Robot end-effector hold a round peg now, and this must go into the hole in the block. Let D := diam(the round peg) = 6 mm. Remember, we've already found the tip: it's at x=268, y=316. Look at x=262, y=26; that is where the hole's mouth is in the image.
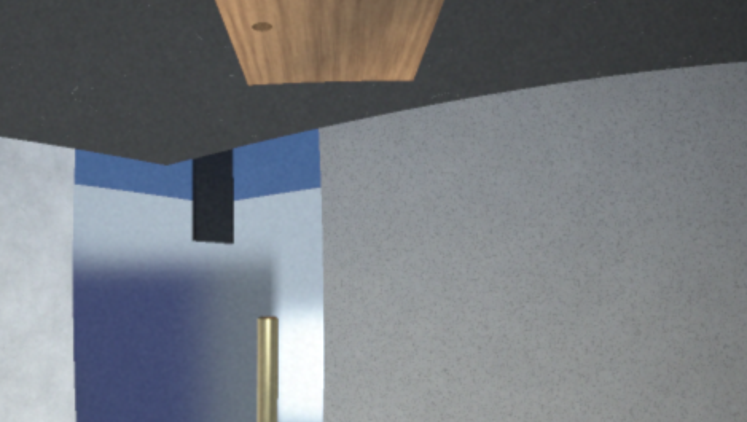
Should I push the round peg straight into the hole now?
Yes. It's lined up and straight, so slide it straight in.

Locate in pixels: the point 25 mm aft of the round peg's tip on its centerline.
x=267, y=402

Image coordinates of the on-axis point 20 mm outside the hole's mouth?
x=264, y=85

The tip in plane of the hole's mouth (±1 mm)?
no

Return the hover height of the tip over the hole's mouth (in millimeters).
88 mm

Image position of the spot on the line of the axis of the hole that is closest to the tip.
x=268, y=316

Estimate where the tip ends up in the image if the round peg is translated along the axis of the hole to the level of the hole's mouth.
x=261, y=26
